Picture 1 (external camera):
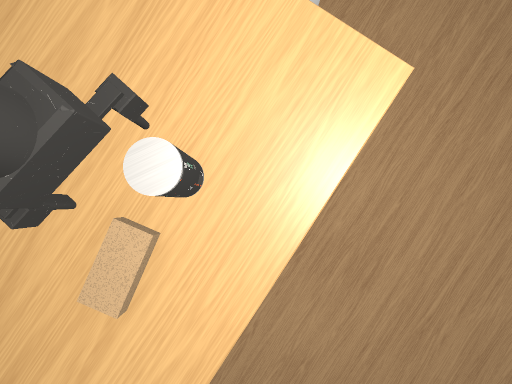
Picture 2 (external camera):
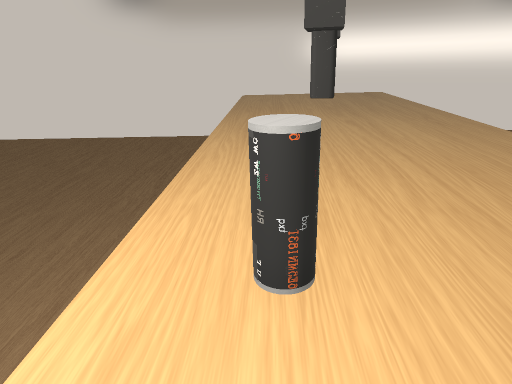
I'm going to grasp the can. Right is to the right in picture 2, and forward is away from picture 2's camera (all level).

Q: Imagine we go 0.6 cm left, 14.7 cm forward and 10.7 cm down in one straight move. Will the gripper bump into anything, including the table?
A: Yes
